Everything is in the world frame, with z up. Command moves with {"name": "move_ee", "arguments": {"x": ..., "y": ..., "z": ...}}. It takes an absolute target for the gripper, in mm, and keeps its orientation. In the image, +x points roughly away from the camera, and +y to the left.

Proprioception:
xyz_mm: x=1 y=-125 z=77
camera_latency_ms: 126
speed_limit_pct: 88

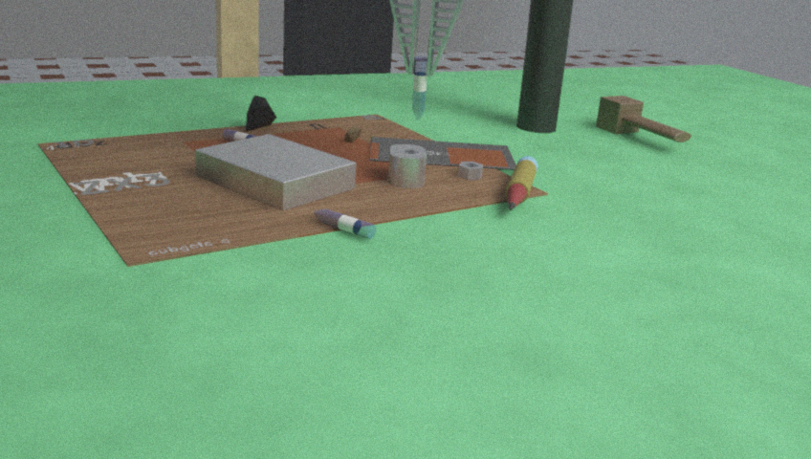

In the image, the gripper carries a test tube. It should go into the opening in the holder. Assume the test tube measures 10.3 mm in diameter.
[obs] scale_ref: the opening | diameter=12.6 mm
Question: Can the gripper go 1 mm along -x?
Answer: {"name": "move_ee", "arguments": {"x": 0, "y": -125, "z": 77}}
